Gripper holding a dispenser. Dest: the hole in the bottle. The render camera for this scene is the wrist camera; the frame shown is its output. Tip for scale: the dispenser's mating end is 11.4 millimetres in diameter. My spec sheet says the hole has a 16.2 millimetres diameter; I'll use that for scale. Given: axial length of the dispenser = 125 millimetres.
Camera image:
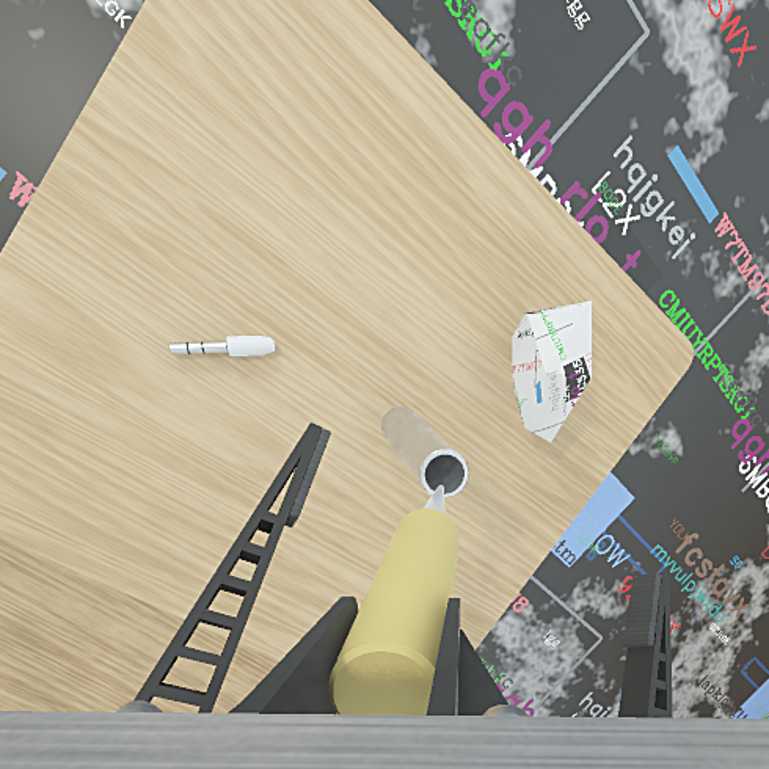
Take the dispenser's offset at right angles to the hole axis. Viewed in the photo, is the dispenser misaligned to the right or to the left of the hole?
Left
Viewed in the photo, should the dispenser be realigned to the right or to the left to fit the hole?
Right
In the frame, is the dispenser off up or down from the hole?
down
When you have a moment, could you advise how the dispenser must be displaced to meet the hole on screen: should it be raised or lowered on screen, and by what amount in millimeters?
Raised, 3 mm
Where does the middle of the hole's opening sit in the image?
(444, 474)
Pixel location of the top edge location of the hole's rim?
(444, 454)
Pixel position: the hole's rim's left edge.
(424, 475)
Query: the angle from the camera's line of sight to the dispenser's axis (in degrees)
15°
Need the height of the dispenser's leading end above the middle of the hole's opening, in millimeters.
10 mm
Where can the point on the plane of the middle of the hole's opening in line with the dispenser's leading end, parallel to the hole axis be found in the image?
(435, 481)
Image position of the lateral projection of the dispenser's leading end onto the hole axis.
(450, 480)
